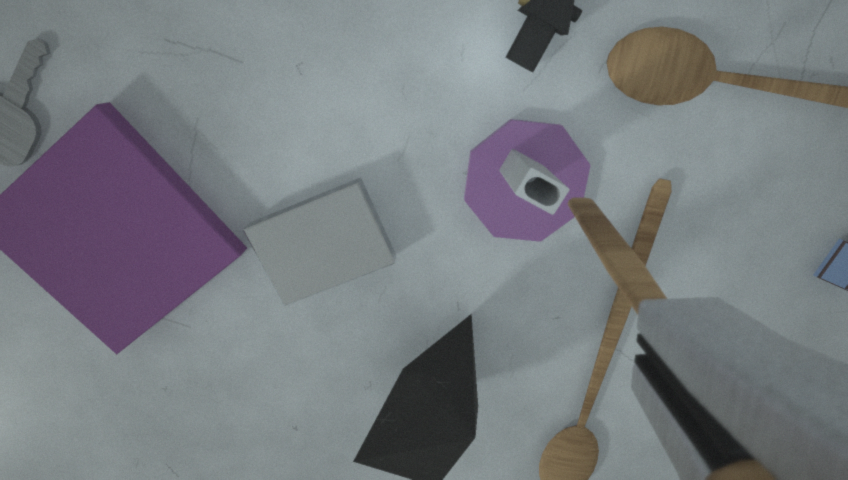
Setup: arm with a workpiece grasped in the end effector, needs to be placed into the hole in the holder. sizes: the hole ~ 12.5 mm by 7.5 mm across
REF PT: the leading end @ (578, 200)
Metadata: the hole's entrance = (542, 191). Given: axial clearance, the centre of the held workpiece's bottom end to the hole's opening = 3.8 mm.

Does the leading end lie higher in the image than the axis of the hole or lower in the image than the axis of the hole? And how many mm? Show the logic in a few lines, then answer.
Leading end at (578, 200), hole at (542, 191)
Gap along the axis ≈ 3.8 mm
Pushed straight in, it lands at (575, 197)
Its miss has a component of 5.7 px toward the bottom of the picture
Scale that way ≈ 2.95 px/mm
Offset = 5.7 / 2.95 = 1.9 mm
Answer: 1.9 mm lower
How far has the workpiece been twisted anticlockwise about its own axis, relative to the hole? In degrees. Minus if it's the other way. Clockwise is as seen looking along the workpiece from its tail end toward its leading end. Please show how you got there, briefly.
Across its leading end, its midline runs from (571, 200) to (586, 200)
Matched to the hole, that would run from (572, 196) to (584, 203)
So it's rolled about 31° anticlockwise
Answer: 31
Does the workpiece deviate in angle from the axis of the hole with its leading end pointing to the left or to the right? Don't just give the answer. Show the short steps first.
Leading end at (578, 200)
50 mm back along its center line: (614, 252)
If it were straight, that would be at (637, 253)
The difference has a component of 22.4 px to the left
At about 4.18 px/mm, that's 22.4 / 4.18 = 5.4 mm
Its tail end leans asin(5.4 / 50) = 6° that way, so its leading end points to the right
Answer: right
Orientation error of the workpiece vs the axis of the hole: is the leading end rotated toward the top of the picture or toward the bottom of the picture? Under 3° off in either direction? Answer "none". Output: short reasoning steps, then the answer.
Leading end at (578, 200)
50 mm back along its center line: (614, 252)
If it were straight, that would be at (637, 253)
The difference has a component of 1.4 px toward the top of the picture
At about 3.97 px/mm, that's 1.4 / 3.97 = 0.4 mm
Its tail end leans asin(0.4 / 50) = 0° that way
Answer: none
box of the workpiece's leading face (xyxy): [571, 197, 586, 203]
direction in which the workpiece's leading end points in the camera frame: [0.10, -0.32, 0.94]
